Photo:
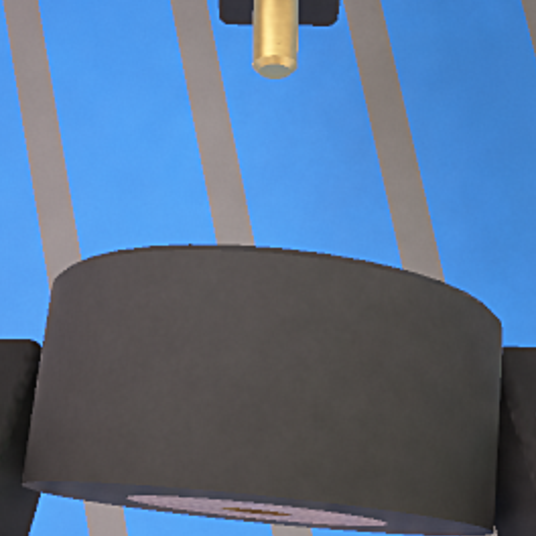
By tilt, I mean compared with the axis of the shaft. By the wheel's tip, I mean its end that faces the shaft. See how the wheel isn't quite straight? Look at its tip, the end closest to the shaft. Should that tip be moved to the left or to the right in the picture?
Left
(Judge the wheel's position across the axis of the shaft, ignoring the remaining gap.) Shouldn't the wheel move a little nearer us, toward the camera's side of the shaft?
No
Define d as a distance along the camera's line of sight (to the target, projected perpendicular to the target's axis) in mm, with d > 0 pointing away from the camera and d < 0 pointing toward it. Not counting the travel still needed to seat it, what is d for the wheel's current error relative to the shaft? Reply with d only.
-4.5
